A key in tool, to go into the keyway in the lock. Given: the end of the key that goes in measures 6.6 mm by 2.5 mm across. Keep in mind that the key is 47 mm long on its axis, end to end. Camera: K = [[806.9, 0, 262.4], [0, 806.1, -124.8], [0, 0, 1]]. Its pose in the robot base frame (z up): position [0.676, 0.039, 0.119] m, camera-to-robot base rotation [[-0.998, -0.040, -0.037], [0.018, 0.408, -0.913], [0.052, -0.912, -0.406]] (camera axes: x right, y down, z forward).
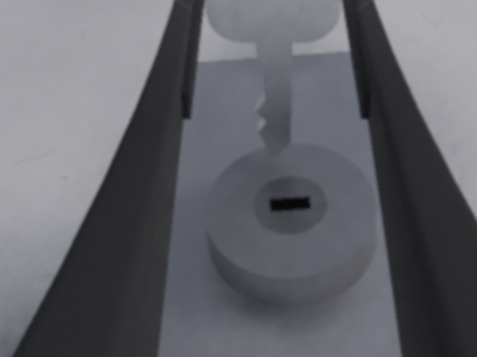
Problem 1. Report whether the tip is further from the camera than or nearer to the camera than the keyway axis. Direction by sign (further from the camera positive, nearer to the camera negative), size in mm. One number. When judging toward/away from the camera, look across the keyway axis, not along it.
11.0

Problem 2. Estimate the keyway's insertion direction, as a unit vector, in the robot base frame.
[-0.13, 0.00, -0.99]

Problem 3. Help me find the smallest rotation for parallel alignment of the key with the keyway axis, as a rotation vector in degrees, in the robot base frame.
[0, 4, 0]

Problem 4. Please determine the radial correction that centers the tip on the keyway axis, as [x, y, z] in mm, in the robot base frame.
[-2.6, 10.9, 0.3]

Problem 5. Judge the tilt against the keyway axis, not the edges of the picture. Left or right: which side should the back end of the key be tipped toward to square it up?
Left

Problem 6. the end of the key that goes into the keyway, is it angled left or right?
left

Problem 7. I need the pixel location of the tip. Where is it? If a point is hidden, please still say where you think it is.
(272, 150)

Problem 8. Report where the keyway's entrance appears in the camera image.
(290, 204)

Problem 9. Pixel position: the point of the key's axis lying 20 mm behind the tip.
(272, 60)

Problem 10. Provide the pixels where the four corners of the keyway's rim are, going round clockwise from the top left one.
(269, 199), (309, 196), (311, 209), (269, 212)

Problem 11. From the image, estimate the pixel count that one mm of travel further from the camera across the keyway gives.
4.6

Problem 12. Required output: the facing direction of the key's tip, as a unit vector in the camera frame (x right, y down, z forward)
[0.00, 0.91, 0.41]

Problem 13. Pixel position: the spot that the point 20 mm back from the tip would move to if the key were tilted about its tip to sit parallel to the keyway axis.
(264, 60)

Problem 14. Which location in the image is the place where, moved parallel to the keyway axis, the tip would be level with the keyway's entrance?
(272, 158)
